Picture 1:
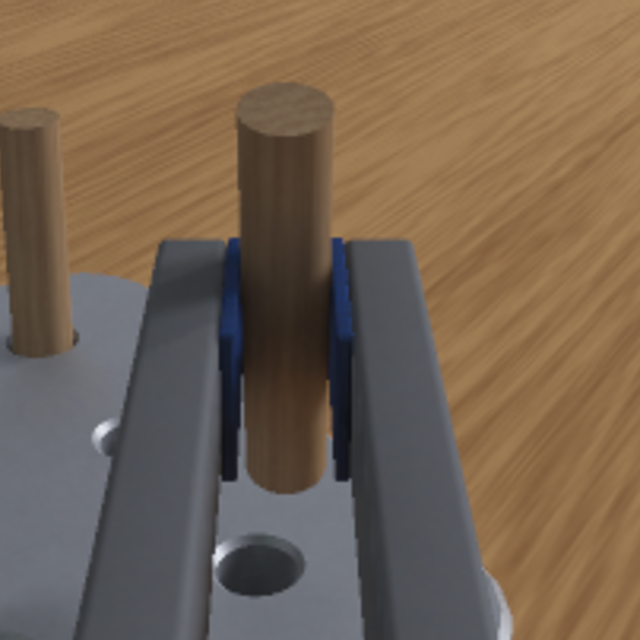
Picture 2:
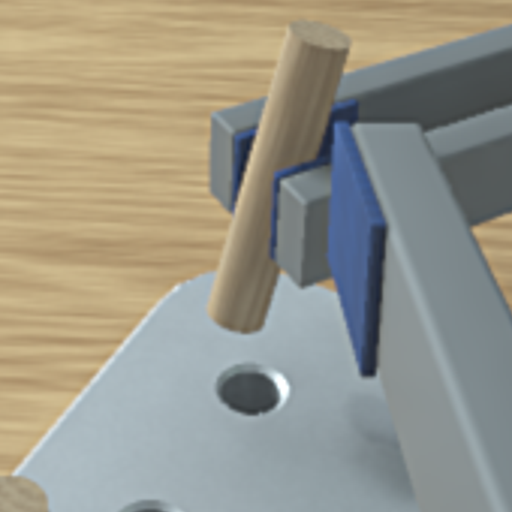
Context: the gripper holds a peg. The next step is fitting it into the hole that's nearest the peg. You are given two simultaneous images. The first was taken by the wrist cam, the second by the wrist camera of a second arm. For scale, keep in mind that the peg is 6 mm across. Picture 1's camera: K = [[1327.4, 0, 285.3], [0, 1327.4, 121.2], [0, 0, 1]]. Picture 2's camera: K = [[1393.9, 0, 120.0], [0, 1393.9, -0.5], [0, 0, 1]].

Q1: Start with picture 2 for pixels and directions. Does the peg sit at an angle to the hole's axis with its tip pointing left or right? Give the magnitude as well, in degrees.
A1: 12° left

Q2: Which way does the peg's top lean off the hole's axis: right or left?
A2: right

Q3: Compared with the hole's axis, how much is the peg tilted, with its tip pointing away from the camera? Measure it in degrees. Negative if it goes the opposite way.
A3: -8

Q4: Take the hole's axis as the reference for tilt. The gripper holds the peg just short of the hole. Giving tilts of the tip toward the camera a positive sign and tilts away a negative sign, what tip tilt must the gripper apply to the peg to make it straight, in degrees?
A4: -8°

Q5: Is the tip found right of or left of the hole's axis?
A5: left

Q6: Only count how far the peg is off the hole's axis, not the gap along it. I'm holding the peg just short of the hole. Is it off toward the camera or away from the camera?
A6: It's off away from the camera.

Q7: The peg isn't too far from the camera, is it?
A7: Yes, it is.
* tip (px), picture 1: (286,462)
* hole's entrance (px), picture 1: (256,564)
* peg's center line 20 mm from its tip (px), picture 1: (285,256)
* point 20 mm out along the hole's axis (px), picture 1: (254,330)
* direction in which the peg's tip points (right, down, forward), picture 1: [0.00, 0.83, 0.56]
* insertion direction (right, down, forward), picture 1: [0.00, 0.94, 0.33]
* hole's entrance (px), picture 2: (251,388)
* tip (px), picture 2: (235,315)
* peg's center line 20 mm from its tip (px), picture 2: (287,143)
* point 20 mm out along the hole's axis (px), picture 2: (258,234)
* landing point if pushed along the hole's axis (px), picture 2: (233,377)
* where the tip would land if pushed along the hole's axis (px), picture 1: (286,557)

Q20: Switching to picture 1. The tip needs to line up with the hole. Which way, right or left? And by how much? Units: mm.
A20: 2 mm left

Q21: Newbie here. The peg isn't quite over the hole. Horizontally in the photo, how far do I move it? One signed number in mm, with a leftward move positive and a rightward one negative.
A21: +2 mm

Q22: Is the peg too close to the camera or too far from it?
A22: Too far

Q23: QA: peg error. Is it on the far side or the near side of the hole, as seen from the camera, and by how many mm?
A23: Far side, 1 mm
